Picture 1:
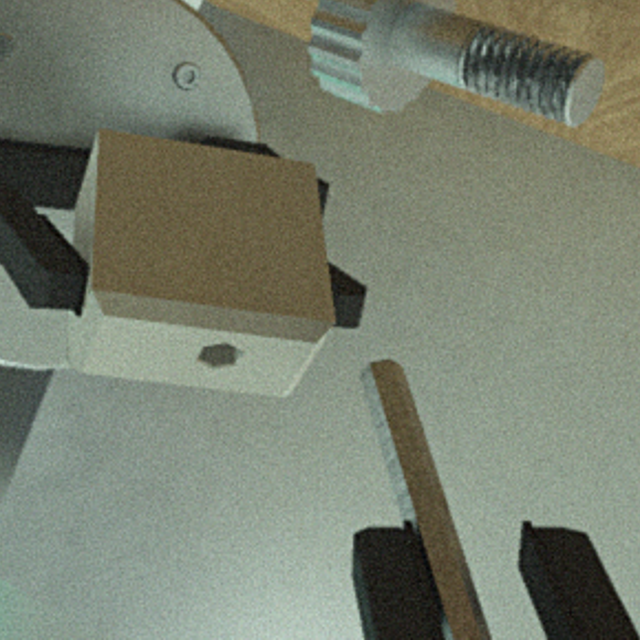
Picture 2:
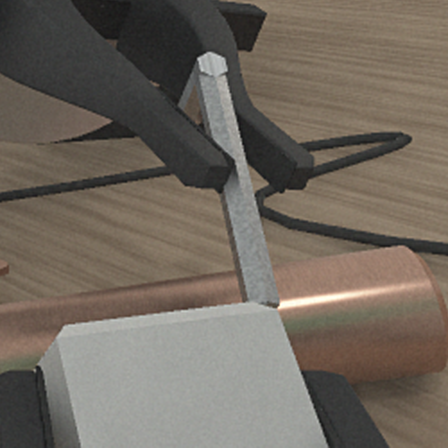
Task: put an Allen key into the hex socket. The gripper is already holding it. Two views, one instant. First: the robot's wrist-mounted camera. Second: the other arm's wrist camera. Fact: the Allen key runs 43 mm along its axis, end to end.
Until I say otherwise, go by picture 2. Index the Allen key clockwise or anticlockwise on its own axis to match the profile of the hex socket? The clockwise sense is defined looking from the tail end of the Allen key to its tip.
anticlockwise

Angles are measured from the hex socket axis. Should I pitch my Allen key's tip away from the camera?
Yes.

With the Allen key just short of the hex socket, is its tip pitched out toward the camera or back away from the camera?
Out toward the camera

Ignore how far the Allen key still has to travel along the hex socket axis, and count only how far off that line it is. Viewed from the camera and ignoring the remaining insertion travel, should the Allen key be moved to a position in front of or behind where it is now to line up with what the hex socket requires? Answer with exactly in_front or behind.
in_front
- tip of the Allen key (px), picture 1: (380, 368)
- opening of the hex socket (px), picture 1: (219, 356)
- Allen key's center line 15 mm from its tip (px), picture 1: (418, 490)
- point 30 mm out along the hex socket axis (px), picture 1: (231, 617)
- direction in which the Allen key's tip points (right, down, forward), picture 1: [-0.15, -0.73, 0.67]
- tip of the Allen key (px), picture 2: (262, 309)
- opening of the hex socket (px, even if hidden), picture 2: (160, 329)
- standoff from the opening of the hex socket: 2.2 mm
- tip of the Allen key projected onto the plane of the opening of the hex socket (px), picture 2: (268, 324)
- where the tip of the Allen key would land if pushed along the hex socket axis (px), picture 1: (377, 352)
